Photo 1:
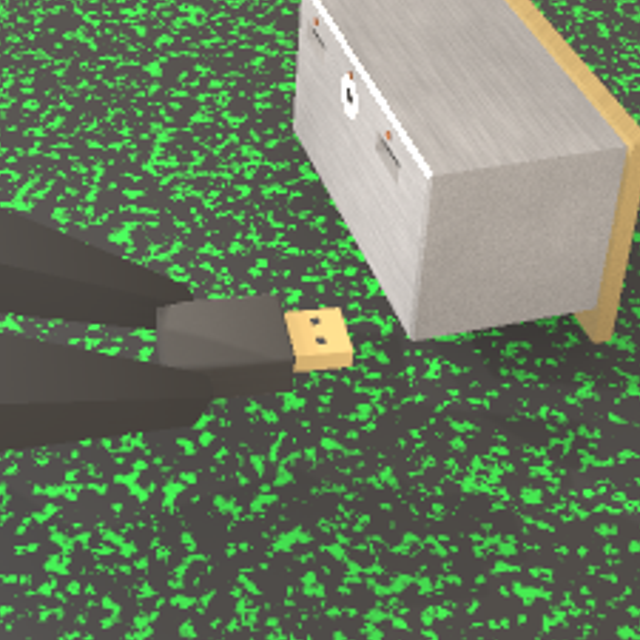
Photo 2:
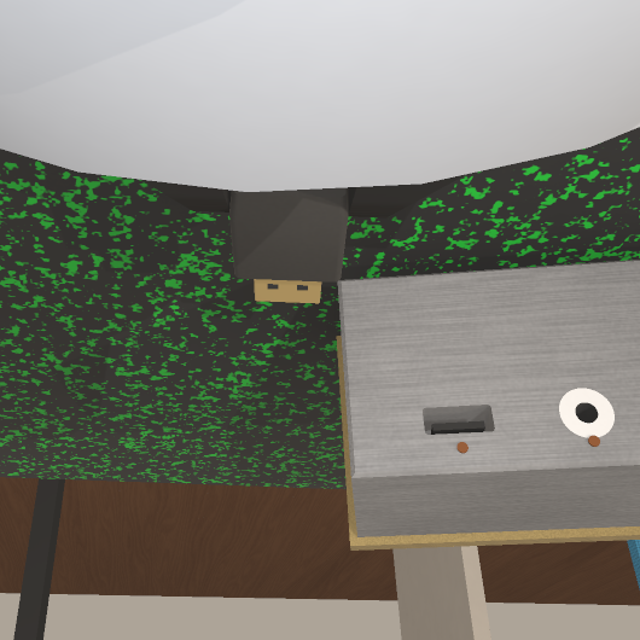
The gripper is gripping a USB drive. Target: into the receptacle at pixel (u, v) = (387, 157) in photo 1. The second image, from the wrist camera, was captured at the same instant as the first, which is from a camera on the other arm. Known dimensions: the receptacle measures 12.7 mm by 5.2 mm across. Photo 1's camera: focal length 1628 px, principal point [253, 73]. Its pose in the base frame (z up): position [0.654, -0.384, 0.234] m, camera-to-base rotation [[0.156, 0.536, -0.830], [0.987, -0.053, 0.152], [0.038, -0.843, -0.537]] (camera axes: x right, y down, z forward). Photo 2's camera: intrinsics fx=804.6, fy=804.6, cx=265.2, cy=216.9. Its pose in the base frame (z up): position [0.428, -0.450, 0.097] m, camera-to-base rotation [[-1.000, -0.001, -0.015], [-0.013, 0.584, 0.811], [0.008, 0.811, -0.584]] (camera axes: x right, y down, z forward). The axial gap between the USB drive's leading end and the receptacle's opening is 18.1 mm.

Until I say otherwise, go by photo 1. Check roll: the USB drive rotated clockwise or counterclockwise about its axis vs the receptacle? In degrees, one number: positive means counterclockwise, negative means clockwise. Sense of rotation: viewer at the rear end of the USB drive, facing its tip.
-4

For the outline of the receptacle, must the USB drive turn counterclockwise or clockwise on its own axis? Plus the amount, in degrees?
Counterclockwise, 4°

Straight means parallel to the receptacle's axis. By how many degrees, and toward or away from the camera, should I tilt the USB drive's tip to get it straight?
4 degrees, away from the camera.

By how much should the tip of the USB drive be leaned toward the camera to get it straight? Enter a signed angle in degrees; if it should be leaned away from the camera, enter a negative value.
-4°

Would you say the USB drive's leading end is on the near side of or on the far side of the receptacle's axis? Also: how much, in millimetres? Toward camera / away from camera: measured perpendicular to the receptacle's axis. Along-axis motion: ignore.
Near side, 10 mm

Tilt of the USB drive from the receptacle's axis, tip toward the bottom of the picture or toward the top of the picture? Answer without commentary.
Down

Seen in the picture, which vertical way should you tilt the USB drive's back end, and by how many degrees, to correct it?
Down, 4°

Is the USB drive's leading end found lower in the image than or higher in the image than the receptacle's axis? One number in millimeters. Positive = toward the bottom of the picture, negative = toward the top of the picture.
34

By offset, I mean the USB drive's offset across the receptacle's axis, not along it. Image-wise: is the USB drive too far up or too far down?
Too far down
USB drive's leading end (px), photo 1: [345, 336]
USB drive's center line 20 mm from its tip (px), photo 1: [244, 346]
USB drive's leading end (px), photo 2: [287, 292]
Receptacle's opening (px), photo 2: [458, 419]
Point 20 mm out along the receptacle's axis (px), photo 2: [466, 374]
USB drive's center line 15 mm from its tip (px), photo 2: [288, 248]
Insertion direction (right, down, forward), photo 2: [0.12, 0.58, 0.81]
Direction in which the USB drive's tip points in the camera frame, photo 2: [0.01, 0.58, 0.82]
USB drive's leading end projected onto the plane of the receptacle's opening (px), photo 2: [296, 337]
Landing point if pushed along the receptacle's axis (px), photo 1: [432, 321]

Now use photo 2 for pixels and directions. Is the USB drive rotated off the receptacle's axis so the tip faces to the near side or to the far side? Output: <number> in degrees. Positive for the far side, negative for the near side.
0

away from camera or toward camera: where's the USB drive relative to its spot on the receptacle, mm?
away from camera, 17 mm
